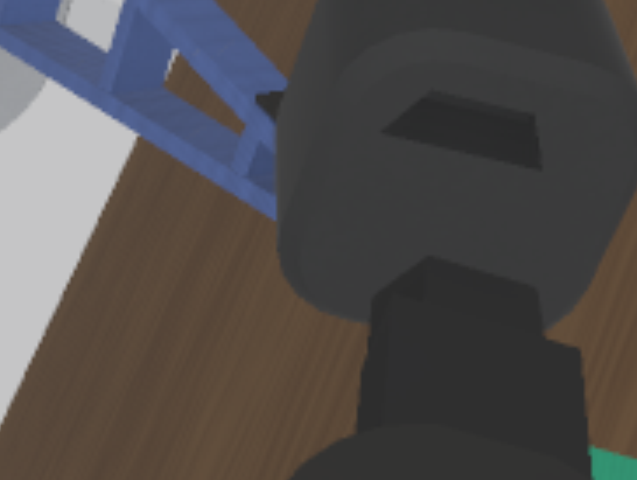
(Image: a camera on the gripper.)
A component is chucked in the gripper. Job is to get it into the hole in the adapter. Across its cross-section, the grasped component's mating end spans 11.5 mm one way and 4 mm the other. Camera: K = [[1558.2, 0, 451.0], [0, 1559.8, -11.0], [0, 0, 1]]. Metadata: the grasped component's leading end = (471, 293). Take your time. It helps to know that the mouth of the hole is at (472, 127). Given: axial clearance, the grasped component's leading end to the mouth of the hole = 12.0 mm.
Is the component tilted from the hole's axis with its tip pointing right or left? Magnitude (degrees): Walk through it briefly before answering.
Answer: Tip at (471, 293)
10 mm back along its center line: (470, 406)
If it were straight, that would be at (492, 410)
The difference has a component of 21.0 px left
At about 17.84 px/mm, that's 21.0 / 17.84 = 1.2 mm
Its tail end leans asin(1.2 / 10) = 7° that way, so its tip points right
So: Right, 7°
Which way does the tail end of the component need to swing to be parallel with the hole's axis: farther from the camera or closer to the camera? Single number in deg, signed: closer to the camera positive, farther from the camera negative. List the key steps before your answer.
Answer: If it were straight, the component would be seen about 41° from end-on
It's seen about 38° from end-on
Its tail end leans 41 - 38 = 3° closer to the camera, so its tip points farther from the camera
So: -3
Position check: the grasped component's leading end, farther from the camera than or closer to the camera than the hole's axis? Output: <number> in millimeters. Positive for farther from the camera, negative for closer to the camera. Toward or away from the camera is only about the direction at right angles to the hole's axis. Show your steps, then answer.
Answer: Tip at (471, 293), hole at (472, 127)
Gap along the axis ≈ 12.0 mm
Pushed straight in, it lands at (450, 179)
Its miss has a component of 46.2 px farther from the camera
Scale that way ≈ 12.05 px/mm
Offset = 46.2 / 12.05 = 3.8 mm
So: 3.8
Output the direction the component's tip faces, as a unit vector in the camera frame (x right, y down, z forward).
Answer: [0.02, -0.46, 0.89]
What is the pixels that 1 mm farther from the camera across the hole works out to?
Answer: 12.3
